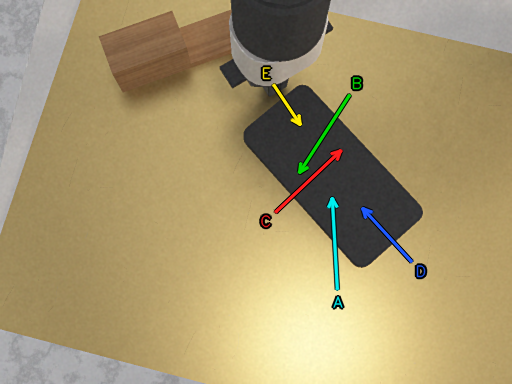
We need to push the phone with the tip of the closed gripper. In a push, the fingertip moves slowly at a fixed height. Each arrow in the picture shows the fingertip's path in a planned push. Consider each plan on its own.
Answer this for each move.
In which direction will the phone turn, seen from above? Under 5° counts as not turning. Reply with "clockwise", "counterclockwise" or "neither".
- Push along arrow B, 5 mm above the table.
counterclockwise
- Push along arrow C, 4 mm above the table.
clockwise
